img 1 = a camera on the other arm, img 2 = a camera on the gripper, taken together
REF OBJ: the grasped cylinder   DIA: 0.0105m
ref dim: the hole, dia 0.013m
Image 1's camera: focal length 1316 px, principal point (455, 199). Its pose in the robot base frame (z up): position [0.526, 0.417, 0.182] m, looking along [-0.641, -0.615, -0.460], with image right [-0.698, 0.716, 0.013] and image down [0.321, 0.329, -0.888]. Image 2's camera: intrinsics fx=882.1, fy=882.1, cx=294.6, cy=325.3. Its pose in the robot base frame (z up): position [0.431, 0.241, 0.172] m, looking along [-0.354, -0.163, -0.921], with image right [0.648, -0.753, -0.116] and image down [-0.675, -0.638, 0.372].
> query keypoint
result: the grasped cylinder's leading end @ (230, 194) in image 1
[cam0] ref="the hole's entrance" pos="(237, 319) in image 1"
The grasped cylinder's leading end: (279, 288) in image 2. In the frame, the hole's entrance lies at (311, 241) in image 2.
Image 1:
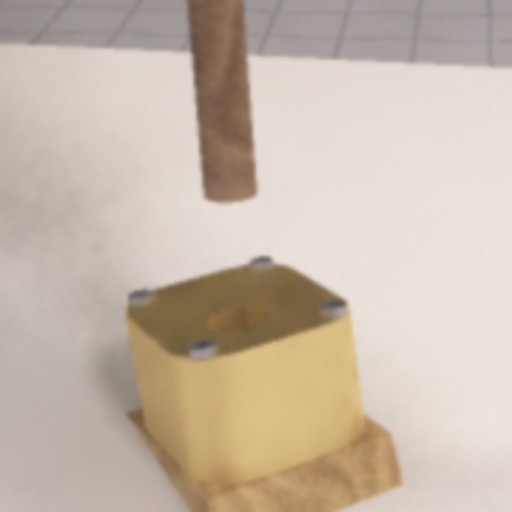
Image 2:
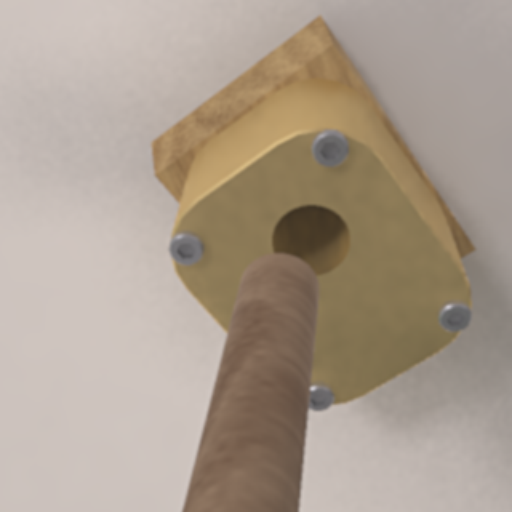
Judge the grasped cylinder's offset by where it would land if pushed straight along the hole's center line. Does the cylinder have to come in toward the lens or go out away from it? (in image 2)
out
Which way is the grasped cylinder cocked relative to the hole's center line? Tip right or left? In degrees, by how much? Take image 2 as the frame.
Right, 4°
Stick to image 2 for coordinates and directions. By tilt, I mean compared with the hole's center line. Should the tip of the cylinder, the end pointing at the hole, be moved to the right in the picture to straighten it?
No
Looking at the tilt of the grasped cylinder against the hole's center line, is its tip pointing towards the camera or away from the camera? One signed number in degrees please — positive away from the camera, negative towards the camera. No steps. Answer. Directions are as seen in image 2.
0
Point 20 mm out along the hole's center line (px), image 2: (313, 301)
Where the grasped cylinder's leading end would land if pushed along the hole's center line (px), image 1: (251, 332)
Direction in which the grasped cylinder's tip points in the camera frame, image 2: [0.07, -0.52, 0.85]
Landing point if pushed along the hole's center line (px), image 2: (282, 200)
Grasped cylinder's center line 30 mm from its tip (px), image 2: (255, 430)
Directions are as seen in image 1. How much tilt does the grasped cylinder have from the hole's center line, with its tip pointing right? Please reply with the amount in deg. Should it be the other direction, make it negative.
-4
